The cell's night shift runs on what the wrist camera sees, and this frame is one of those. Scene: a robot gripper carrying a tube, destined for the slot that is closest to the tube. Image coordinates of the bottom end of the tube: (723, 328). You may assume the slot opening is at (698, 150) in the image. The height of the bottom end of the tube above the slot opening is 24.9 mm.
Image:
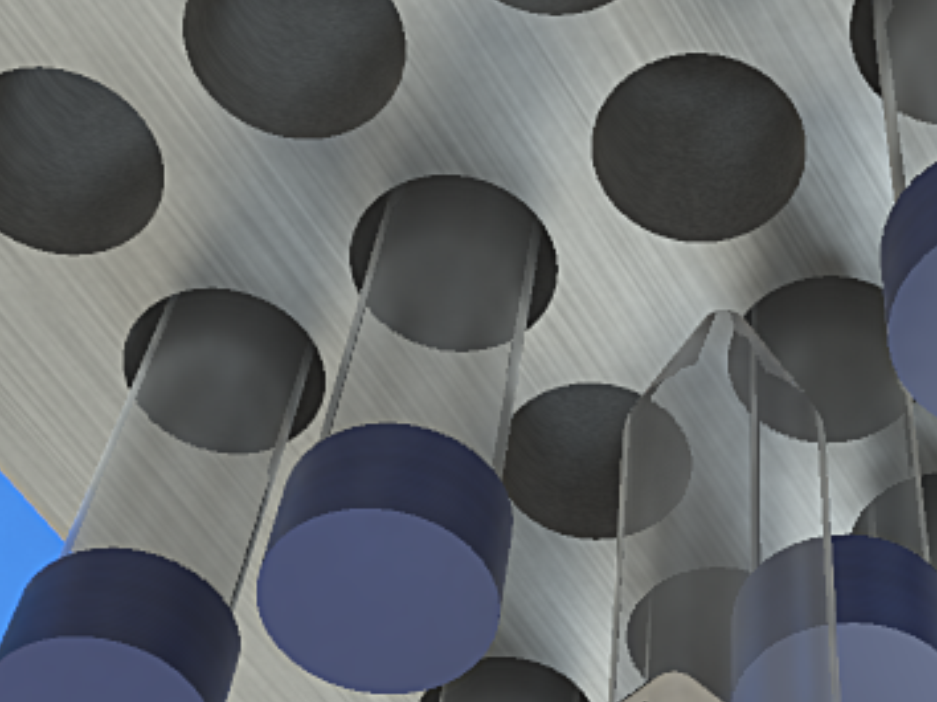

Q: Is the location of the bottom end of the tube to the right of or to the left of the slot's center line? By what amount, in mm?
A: right, 2 mm
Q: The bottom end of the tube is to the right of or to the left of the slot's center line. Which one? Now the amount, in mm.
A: right, 2 mm
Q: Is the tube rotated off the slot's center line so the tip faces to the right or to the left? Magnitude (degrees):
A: left, 1°
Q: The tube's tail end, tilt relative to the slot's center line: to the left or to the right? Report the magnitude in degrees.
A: right, 1°
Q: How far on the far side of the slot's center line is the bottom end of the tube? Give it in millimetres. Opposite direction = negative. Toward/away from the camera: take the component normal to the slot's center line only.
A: 0
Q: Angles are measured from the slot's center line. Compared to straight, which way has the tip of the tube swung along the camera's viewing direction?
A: Toward the camera
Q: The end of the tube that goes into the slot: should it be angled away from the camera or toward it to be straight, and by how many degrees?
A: Away from the camera, 5°
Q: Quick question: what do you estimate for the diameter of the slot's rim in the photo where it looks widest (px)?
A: 215 px
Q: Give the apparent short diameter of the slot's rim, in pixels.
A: 188 px
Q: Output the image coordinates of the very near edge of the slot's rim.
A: (701, 53)
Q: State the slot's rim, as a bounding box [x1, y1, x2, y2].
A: [592, 53, 806, 242]
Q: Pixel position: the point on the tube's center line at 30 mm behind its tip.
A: (724, 647)
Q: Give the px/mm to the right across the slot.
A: 12.5
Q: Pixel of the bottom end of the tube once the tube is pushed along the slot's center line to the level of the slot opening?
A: (727, 156)
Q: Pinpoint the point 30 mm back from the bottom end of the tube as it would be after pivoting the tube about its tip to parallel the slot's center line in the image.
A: (718, 612)
